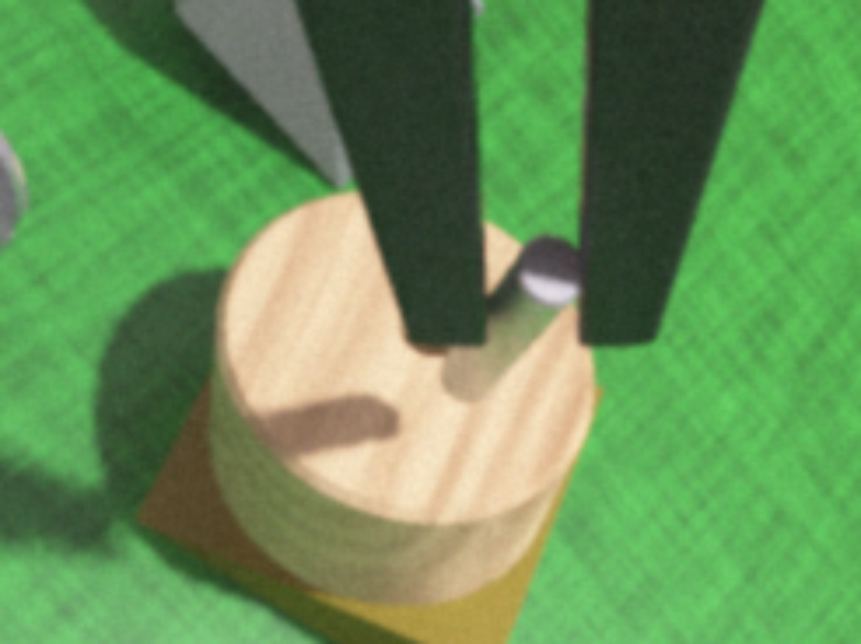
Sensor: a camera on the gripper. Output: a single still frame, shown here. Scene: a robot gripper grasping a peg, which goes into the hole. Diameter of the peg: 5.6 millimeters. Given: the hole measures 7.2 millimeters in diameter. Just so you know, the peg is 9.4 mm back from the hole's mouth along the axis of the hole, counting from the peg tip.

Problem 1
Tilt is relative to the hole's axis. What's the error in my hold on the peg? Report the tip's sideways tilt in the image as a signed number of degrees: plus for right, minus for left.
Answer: -6°
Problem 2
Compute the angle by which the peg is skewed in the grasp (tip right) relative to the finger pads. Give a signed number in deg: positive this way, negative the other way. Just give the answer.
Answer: -14
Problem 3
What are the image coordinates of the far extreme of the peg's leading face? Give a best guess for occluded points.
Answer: [475, 350]
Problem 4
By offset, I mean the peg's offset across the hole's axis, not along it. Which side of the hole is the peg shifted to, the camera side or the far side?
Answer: The camera side, 11.6 mm.
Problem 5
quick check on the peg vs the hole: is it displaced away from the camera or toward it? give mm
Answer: toward the camera, 11.6 mm
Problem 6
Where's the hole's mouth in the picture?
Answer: [430, 327]
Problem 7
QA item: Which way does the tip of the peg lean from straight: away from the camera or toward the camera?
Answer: The tip leans 20° away from the camera.
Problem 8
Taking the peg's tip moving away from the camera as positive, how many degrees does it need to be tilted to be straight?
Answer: -20°
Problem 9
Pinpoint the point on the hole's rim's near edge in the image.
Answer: [421, 353]
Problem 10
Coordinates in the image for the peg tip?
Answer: [466, 376]
